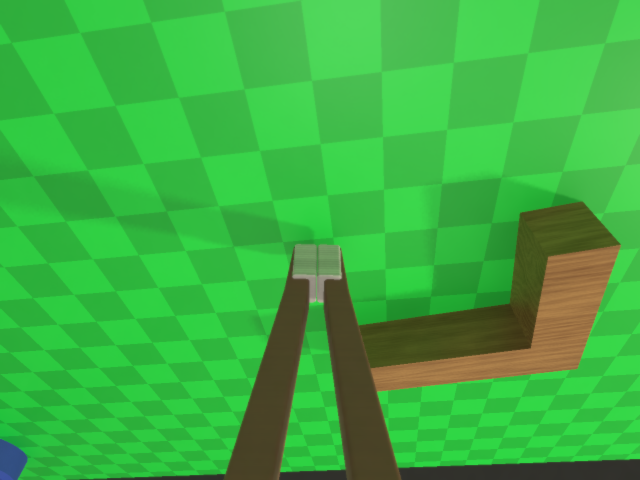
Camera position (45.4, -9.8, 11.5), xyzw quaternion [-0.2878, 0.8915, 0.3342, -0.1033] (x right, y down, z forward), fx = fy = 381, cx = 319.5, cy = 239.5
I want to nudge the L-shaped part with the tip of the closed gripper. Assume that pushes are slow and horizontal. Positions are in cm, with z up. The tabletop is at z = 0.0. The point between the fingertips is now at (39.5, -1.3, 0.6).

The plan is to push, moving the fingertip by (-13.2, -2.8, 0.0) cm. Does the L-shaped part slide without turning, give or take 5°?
No

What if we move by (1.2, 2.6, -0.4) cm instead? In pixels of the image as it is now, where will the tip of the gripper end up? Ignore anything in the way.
(258, 275)
